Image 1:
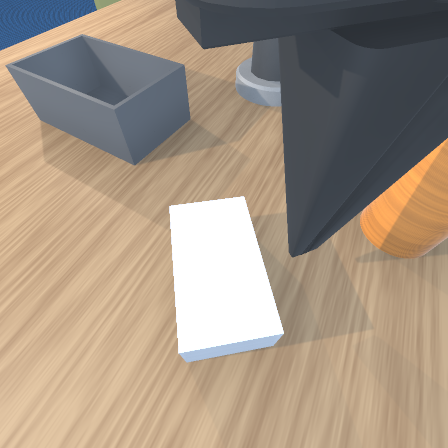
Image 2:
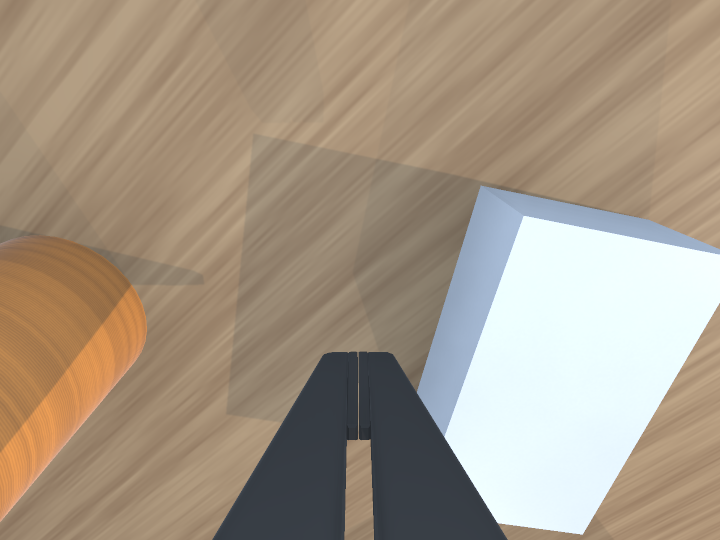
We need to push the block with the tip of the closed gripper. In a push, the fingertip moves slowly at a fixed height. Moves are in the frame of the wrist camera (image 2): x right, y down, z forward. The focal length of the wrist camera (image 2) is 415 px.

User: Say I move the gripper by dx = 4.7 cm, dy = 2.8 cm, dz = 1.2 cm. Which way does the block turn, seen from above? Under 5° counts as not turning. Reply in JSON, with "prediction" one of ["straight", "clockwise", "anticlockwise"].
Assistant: {"prediction": "anticlockwise"}

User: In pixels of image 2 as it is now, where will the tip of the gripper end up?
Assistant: (525, 448)

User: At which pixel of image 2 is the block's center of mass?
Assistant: (533, 365)
